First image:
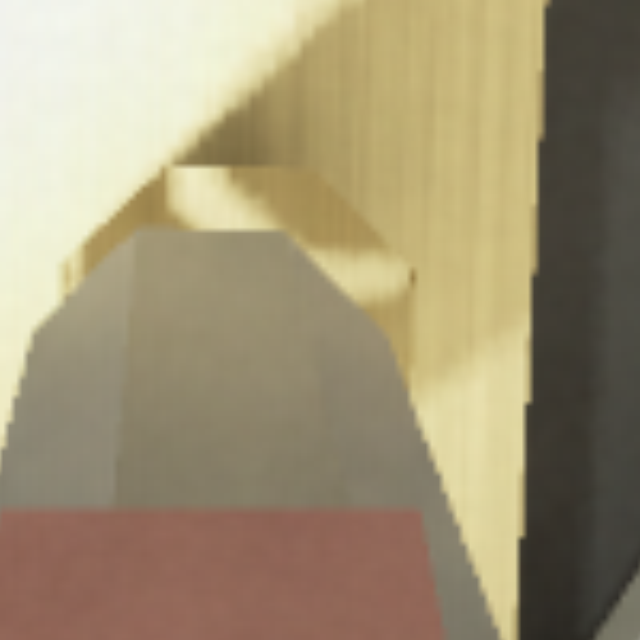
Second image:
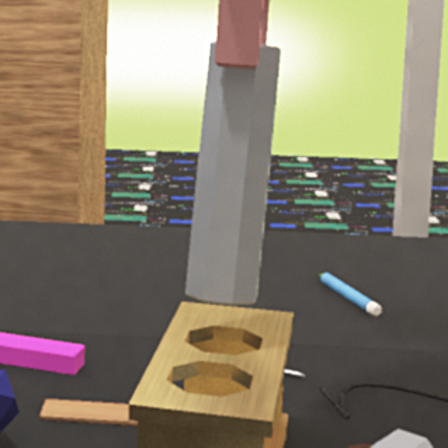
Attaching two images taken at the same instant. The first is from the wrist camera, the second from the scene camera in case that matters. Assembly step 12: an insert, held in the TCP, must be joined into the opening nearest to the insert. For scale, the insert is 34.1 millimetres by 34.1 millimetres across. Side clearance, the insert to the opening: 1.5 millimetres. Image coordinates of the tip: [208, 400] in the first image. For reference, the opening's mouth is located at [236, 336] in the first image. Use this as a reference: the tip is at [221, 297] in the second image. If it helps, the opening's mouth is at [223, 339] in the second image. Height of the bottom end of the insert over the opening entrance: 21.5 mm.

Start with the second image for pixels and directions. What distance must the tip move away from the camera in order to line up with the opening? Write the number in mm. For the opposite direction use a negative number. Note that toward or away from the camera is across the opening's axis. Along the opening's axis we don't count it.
-1.4
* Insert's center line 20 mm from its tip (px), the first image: [211, 456]
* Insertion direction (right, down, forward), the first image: [0.01, -0.21, 0.98]
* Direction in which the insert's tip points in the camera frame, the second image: [-0.09, 0.99, 0.04]
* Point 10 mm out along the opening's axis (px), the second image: [224, 320]
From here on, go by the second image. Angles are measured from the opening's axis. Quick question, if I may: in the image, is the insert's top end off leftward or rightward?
It is off 3° rightward.
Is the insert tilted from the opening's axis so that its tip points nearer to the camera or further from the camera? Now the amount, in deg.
7 deg nearer
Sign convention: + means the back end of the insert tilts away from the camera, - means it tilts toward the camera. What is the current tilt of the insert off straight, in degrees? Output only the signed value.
+7
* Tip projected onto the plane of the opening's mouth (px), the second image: [219, 338]
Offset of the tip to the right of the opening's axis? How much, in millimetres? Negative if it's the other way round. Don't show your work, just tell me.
-2.1
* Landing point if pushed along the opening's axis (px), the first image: [215, 325]
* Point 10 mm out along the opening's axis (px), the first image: [234, 370]
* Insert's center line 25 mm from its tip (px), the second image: [226, 246]
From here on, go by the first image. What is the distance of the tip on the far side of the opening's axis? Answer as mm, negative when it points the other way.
-1.0
